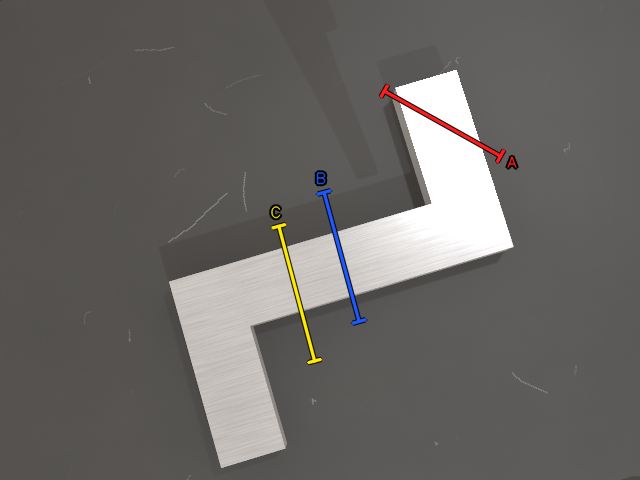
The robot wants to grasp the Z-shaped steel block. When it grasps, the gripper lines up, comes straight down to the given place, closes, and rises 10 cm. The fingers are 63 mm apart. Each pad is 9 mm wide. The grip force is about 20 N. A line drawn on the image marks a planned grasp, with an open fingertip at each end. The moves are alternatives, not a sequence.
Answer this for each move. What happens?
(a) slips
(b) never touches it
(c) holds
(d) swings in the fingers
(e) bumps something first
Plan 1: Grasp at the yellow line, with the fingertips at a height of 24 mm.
b
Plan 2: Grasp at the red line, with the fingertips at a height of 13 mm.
d
